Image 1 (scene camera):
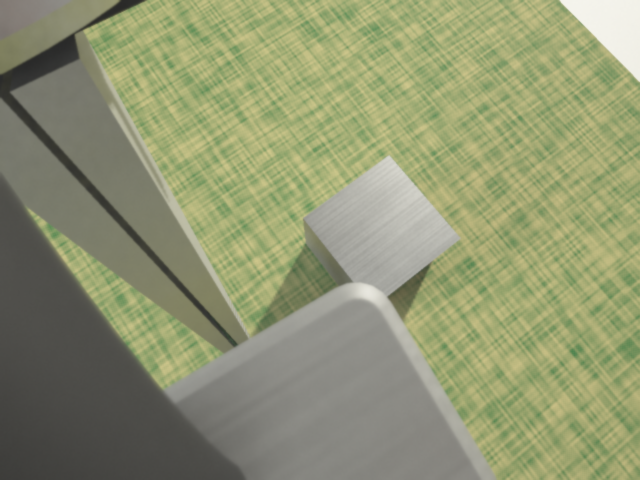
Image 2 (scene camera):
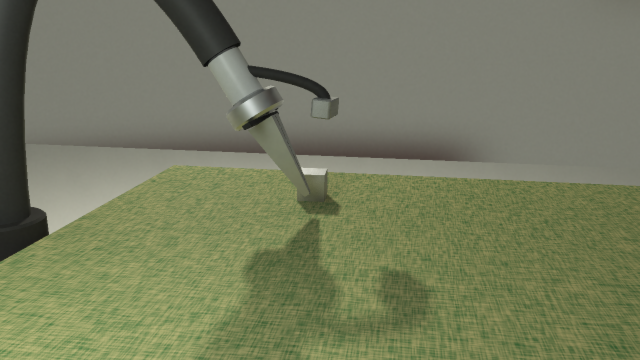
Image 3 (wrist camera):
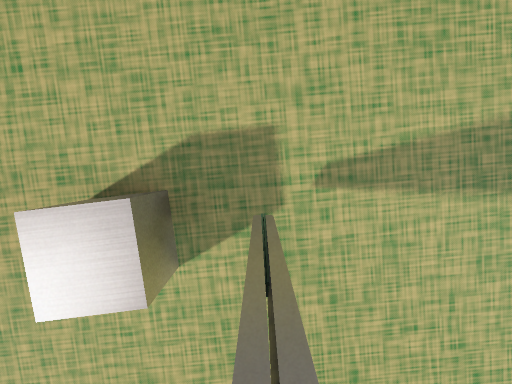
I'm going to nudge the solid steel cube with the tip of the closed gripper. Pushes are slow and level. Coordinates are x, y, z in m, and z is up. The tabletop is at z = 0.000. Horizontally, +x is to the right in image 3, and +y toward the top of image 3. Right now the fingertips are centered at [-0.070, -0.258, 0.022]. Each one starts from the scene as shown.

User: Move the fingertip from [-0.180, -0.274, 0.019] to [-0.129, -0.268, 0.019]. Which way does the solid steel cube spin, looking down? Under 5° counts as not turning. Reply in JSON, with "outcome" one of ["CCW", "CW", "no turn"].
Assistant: {"outcome": "no turn"}

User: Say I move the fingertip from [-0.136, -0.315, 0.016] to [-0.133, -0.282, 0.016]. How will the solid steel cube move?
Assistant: It slides along with almost no turn.

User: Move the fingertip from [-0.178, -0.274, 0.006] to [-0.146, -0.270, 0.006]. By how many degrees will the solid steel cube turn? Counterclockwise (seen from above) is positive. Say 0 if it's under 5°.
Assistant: 0

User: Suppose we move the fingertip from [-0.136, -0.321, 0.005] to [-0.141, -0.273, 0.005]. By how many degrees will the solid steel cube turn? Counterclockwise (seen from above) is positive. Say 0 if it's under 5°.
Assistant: -23

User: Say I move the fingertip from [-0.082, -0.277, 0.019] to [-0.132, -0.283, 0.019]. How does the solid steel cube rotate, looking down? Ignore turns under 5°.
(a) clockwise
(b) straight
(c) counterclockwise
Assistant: a

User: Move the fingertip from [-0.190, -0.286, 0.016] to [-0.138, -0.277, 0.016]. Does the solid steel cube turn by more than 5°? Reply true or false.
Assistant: true

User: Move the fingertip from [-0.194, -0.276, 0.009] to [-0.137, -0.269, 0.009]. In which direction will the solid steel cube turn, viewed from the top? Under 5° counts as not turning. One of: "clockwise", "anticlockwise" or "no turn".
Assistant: no turn

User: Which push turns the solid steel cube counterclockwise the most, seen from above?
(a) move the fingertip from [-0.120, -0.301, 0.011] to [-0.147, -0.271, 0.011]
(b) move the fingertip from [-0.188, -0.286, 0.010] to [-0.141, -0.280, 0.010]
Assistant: (b)

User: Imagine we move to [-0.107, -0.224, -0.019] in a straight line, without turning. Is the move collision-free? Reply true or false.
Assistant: false
